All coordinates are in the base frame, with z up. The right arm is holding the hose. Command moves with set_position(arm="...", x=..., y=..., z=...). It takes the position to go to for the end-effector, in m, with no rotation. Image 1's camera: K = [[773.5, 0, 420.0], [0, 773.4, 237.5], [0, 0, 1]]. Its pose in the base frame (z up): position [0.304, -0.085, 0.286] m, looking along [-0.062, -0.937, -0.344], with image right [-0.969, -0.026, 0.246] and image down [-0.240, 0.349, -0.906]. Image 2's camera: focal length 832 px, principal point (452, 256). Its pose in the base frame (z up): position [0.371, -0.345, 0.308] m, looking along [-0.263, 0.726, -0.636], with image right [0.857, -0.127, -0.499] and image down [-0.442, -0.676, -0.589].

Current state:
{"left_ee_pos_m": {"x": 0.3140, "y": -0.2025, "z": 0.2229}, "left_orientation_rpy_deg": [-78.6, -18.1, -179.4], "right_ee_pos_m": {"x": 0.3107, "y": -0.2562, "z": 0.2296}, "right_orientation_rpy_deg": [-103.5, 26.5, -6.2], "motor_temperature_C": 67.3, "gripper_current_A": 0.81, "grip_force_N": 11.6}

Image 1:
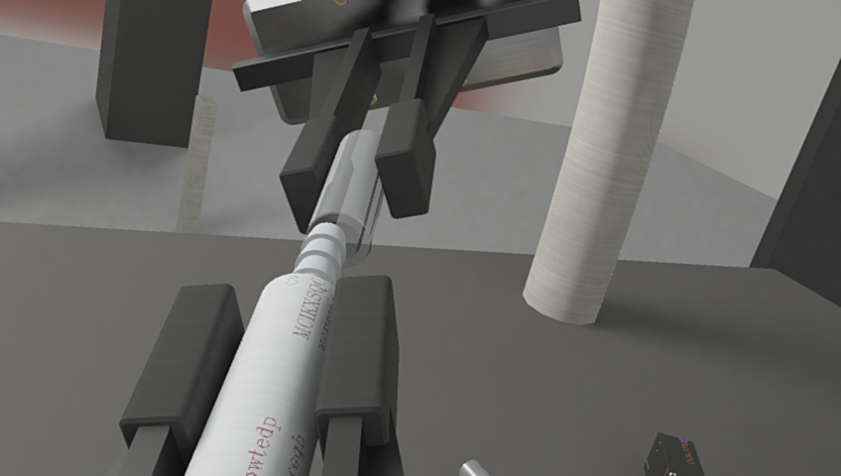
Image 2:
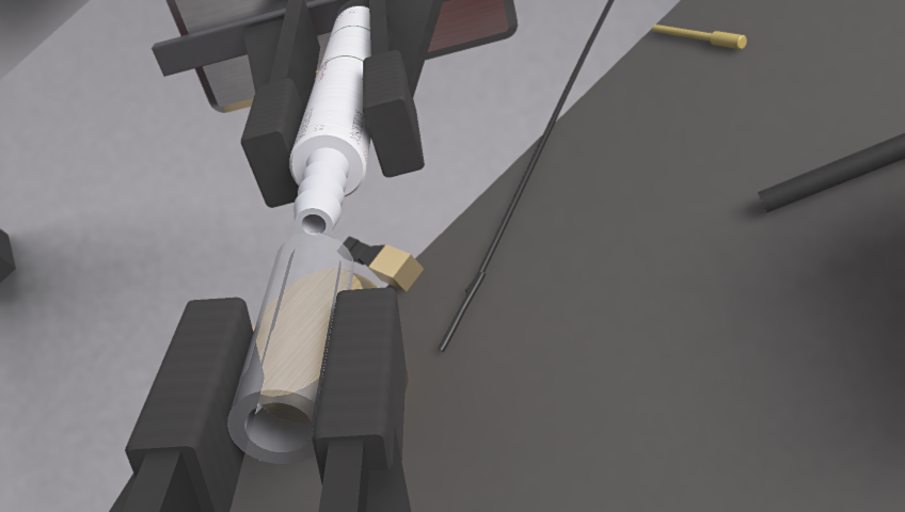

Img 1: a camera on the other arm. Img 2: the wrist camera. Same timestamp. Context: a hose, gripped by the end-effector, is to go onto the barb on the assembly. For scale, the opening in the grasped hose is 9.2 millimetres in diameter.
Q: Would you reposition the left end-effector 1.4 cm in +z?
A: set_position(arm="left", x=0.3140, y=-0.2025, z=0.2369)
